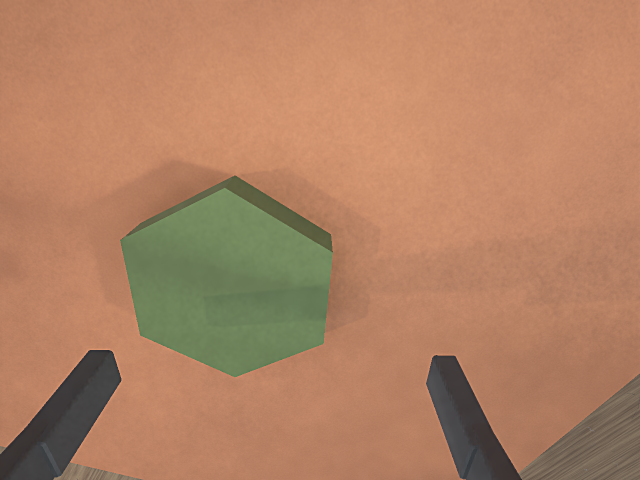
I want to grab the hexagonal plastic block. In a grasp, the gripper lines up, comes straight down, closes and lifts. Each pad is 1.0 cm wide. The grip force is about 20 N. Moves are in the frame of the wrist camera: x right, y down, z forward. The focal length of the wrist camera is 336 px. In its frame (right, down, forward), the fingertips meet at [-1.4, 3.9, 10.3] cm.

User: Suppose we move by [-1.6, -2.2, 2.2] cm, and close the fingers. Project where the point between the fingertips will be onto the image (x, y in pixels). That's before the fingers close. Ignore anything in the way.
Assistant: [241, 285]

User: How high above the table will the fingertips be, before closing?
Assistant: 0.7 cm

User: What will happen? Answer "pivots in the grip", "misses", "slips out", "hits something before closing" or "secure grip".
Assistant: secure grip
